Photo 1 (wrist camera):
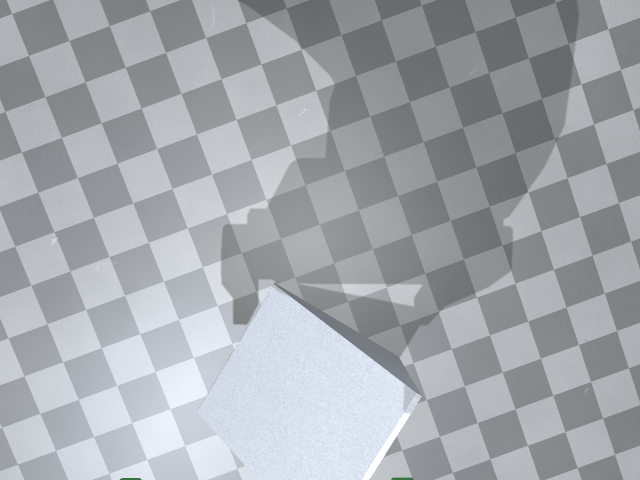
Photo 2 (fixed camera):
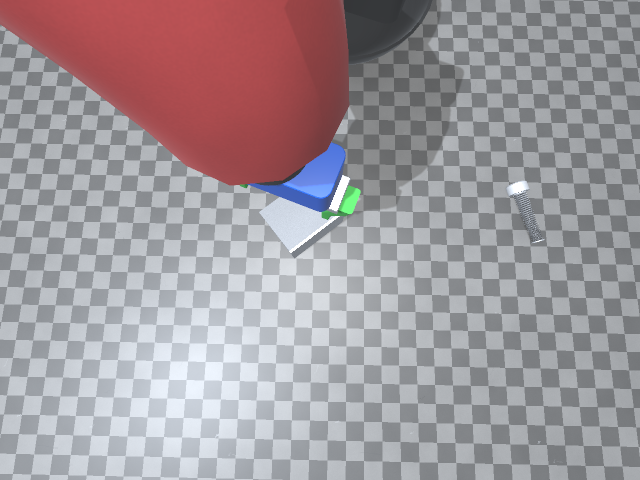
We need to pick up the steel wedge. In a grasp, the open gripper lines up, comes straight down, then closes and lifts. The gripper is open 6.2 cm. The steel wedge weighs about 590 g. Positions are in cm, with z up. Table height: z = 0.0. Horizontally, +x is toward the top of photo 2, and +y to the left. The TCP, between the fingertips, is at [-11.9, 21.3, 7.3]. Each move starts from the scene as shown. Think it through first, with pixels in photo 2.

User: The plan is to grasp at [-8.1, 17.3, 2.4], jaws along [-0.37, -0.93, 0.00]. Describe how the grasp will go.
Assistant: Open fingertips: [303, 160] and [365, 184]
Their height above the table: 2.4 cm
Way in: clear.
Between the pads: nothing. They close 1.7 cm to the side of it.
Answer: The fingers miss it, and close on air.

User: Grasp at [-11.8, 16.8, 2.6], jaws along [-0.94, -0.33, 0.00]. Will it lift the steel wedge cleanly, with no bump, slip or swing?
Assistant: Open fingertips: [329, 179] and [352, 242]
Their height above the table: 2.6 cm
Way in: clear.
The fingers overlap it by 1.6 cm from their tips.
They meet a corner or a slope.
That's too steep for friction to hold.
Answer: No.
